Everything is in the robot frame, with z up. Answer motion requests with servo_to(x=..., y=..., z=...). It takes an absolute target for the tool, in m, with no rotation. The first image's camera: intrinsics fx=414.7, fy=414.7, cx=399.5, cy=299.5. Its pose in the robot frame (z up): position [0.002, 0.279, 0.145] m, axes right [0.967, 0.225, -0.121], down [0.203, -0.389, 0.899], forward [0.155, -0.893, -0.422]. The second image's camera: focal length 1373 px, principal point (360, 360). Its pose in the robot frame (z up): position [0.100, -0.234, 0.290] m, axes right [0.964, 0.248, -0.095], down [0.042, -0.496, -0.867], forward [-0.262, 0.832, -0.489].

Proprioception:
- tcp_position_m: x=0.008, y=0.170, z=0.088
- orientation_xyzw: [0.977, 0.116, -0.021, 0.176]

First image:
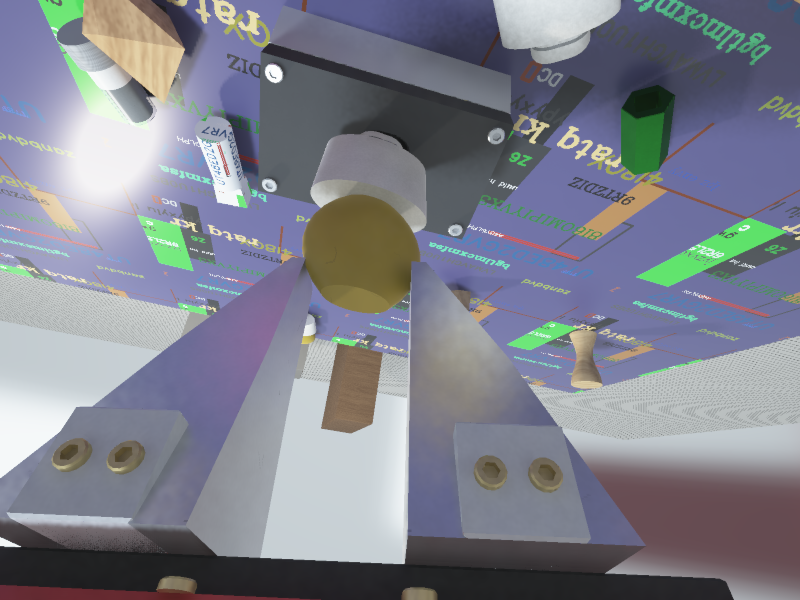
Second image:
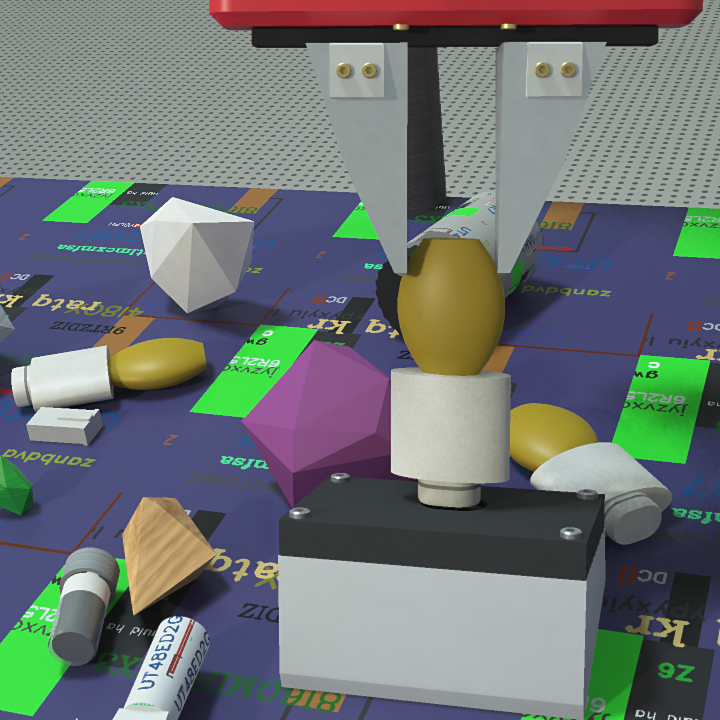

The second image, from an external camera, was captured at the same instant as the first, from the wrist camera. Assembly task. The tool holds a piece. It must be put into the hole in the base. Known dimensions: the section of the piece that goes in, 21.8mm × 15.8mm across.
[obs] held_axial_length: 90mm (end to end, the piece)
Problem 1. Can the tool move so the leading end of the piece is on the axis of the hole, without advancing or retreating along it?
servo_to(x=0.010, y=0.169, z=0.088)
